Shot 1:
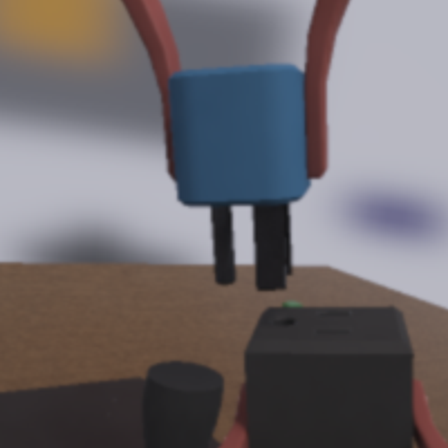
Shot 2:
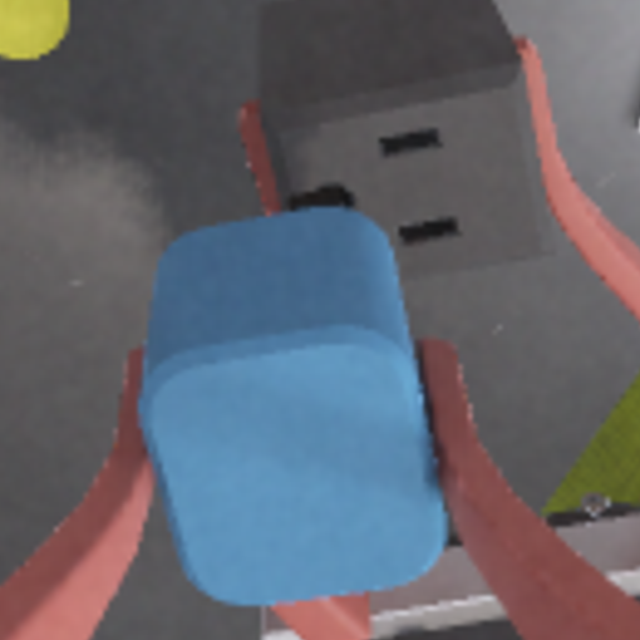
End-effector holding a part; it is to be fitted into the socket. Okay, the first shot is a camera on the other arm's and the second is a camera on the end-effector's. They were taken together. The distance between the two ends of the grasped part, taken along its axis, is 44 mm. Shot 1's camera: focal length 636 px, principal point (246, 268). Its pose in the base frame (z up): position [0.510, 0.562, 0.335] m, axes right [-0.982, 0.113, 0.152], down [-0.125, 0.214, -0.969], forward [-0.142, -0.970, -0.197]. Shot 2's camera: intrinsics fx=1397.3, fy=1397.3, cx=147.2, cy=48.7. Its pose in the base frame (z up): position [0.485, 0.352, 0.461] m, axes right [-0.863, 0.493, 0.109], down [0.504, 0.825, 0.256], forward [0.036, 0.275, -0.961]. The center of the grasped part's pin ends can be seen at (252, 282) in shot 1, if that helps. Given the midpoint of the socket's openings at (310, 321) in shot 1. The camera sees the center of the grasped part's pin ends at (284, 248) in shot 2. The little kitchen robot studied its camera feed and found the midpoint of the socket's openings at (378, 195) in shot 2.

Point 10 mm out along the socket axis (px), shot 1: (308, 277)
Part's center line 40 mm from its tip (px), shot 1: (242, 93)
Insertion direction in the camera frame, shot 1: [0.05, 0.97, 0.22]
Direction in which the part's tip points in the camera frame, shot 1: [0.05, 0.97, 0.22]
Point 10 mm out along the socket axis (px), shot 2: (385, 232)
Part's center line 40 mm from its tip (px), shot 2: (292, 451)
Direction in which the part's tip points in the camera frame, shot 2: [0.07, -0.35, 0.93]
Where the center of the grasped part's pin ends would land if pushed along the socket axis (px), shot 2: (282, 214)
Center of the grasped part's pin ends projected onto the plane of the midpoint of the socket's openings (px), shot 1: (254, 321)

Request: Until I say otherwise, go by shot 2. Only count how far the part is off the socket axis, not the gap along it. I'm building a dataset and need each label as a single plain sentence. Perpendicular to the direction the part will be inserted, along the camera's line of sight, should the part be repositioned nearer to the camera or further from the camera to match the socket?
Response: It should be repositioned nearer to the camera.

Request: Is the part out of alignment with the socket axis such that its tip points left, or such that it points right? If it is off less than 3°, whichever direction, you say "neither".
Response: neither

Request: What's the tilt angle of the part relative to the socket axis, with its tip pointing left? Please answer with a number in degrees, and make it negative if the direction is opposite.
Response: 0

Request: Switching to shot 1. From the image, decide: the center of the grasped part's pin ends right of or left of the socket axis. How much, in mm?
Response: Left, 12.3 mm

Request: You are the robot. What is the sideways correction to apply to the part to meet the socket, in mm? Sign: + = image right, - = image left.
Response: +12.3 mm

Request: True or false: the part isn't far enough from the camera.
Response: False

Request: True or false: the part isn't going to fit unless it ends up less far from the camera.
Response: True
